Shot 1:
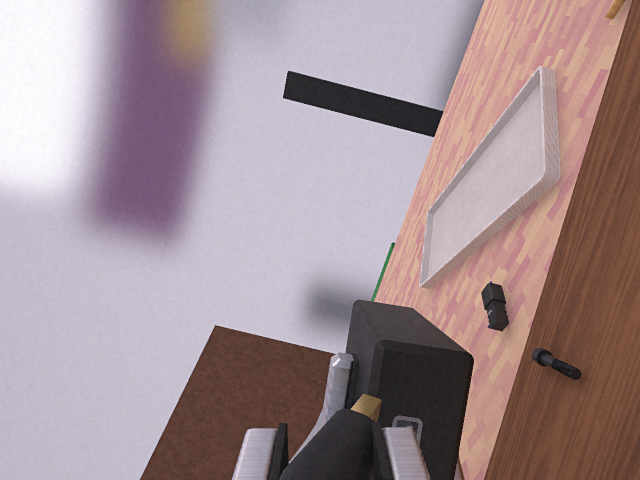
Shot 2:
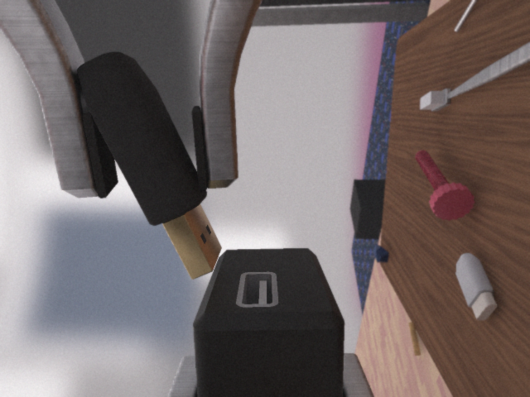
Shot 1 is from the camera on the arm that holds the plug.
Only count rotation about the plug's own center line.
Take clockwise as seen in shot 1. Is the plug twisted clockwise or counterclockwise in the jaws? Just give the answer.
clockwise
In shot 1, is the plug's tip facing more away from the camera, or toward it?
away
